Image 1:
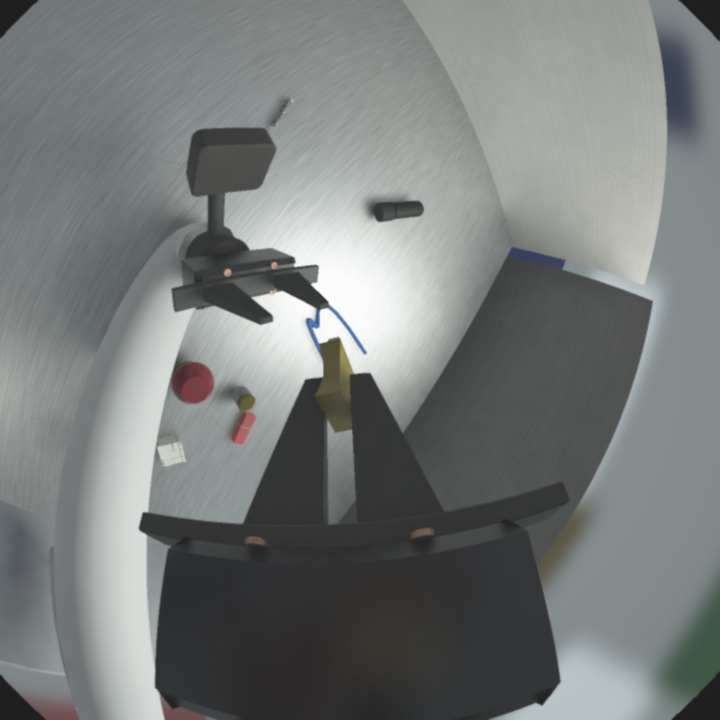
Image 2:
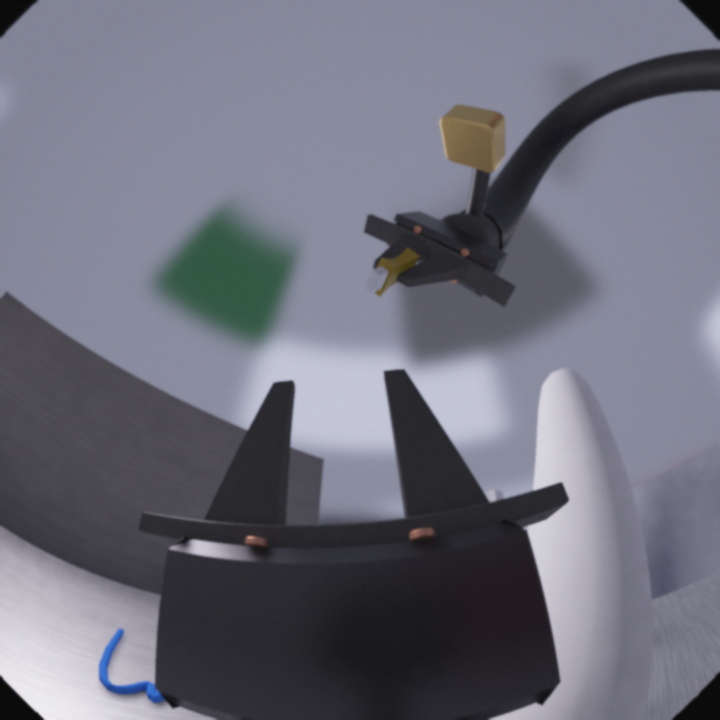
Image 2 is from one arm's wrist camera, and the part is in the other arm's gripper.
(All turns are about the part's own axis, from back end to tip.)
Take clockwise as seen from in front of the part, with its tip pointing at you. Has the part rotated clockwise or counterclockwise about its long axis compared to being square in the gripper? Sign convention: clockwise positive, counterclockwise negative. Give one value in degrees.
9.7

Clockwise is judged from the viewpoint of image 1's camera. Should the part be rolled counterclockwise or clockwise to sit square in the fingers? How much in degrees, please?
9.7° clockwise
